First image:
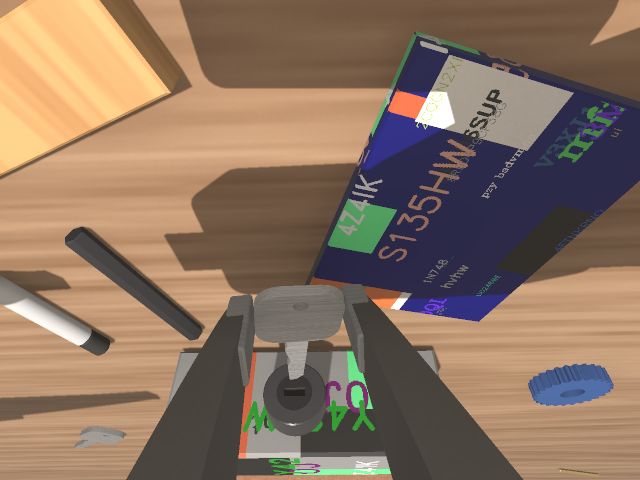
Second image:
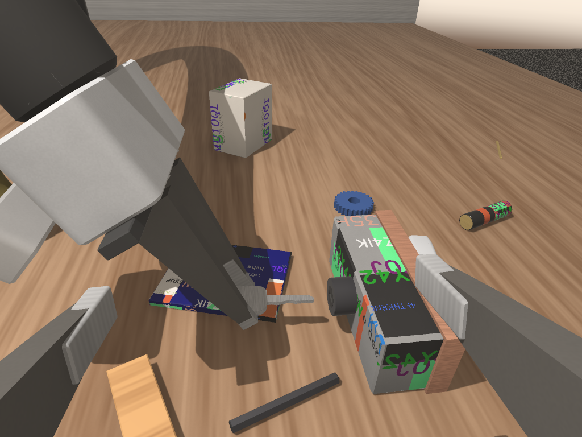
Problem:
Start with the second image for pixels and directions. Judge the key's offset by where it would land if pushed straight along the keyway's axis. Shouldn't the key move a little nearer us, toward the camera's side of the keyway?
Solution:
Yes

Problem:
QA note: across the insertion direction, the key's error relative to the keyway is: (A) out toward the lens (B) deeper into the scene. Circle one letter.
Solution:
B

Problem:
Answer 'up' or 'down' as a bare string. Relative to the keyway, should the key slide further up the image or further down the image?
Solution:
up

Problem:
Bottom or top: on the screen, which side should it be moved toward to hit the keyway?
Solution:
top

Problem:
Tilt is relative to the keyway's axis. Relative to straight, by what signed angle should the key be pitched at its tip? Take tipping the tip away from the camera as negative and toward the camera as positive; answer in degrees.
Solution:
-4°

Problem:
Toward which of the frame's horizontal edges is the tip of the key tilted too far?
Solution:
Toward the bottom edge
